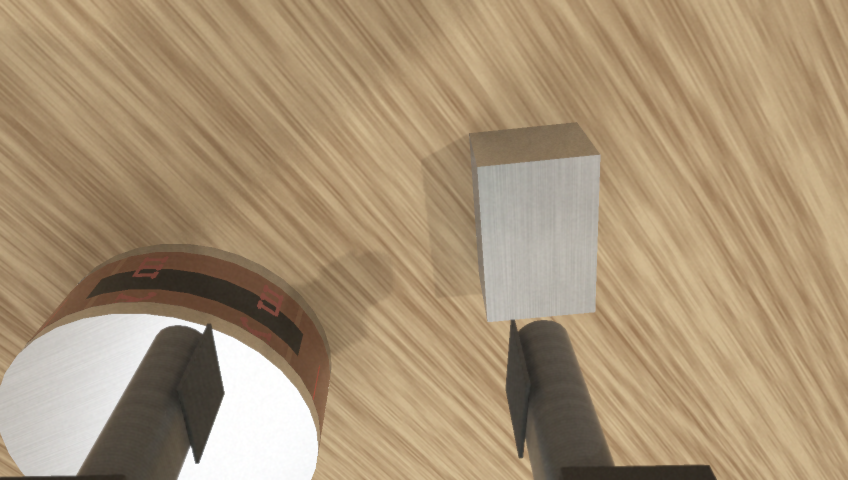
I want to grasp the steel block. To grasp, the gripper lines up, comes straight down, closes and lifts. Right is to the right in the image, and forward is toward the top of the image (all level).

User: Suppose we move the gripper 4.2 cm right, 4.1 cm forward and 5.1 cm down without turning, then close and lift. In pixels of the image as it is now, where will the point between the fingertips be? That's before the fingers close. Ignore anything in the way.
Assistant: [551, 77]

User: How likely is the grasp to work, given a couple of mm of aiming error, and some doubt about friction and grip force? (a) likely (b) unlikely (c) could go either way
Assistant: b
